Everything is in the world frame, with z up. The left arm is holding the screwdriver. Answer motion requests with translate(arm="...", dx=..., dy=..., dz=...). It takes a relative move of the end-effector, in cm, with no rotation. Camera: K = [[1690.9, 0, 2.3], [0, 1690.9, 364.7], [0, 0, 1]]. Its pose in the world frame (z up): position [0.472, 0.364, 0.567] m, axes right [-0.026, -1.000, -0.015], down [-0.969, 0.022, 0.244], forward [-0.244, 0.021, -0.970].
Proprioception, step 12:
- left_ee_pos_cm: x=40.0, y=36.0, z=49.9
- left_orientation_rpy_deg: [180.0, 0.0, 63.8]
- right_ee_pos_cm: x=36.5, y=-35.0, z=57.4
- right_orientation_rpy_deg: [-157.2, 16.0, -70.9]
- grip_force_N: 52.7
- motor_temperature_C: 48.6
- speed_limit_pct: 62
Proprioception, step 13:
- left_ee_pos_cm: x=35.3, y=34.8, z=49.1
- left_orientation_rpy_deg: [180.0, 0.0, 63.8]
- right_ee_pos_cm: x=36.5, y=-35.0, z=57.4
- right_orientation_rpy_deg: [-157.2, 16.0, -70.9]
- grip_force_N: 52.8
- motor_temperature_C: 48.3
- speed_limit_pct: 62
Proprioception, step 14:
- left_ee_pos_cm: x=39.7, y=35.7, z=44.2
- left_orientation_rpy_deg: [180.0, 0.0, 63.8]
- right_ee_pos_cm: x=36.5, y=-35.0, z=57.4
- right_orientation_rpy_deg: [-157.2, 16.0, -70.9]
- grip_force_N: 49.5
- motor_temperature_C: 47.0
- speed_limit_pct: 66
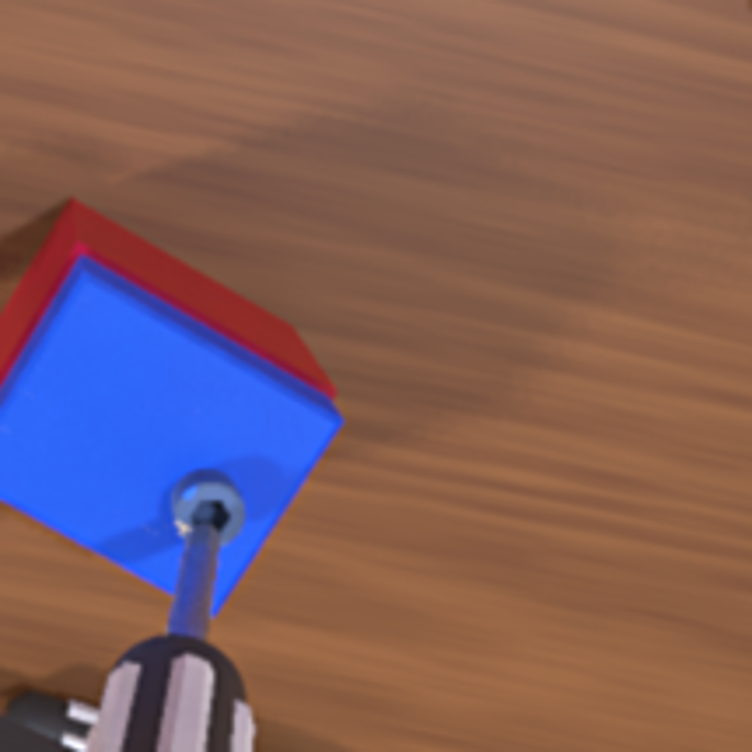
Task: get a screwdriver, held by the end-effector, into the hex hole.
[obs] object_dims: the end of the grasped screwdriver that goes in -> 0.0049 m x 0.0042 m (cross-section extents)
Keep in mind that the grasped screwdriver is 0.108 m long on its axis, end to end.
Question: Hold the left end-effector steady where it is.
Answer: translate(arm="left", dx=0.0, dy=0.0, dz=0.0)
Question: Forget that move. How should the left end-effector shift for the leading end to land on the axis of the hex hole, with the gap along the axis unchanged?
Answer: translate(arm="left", dx=0.2, dy=-0.1, dz=0.0)
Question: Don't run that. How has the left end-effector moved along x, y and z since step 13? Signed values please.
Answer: x=4.4, y=0.9, z=-4.9
